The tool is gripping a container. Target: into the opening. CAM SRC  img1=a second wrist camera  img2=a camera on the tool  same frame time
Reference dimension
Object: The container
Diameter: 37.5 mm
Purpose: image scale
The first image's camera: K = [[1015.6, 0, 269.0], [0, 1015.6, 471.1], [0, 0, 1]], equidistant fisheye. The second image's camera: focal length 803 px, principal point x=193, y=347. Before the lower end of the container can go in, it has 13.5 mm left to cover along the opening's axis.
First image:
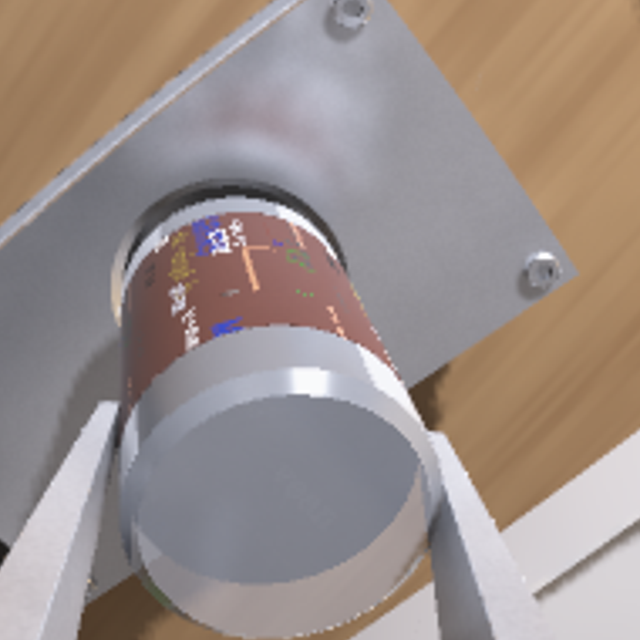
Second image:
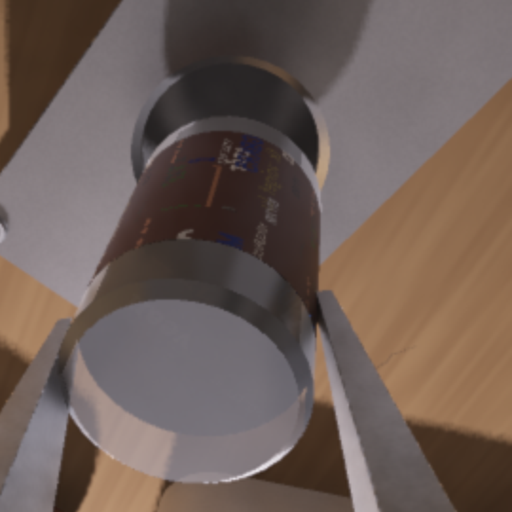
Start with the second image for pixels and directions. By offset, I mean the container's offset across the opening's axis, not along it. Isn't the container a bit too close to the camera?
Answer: No
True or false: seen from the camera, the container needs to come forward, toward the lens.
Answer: True
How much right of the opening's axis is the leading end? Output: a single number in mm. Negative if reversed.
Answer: 0.4
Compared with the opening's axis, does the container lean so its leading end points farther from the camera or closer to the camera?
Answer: Closer
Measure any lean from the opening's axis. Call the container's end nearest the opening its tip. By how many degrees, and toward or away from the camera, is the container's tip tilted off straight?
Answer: 2 degrees, toward the camera.
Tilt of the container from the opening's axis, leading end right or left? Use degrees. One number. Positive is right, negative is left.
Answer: 5
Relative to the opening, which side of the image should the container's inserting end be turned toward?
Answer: Left
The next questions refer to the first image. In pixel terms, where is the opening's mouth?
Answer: x=229, y=292
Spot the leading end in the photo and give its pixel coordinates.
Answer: x=232, y=300
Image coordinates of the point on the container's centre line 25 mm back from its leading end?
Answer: x=248, y=366
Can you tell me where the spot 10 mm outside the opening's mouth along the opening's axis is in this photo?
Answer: x=229, y=314
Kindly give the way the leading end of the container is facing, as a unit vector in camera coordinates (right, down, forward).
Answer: [-0.12, -0.53, 0.84]
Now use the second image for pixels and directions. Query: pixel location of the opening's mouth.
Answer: x=229, y=157
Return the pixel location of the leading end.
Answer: x=230, y=201
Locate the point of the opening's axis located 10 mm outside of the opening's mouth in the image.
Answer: x=229, y=175
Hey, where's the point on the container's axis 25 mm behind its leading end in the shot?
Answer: x=215, y=260
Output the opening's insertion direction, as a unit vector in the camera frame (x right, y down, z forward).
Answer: [0.05, -0.56, 0.83]
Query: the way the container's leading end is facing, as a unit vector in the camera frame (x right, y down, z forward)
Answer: [0.14, -0.58, 0.80]
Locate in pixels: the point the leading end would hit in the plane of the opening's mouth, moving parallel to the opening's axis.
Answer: x=230, y=176
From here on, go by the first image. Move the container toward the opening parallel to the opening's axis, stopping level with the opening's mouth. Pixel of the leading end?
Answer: x=232, y=270
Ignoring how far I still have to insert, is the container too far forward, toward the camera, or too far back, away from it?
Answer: It's too far forward.
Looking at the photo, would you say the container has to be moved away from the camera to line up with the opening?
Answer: Yes
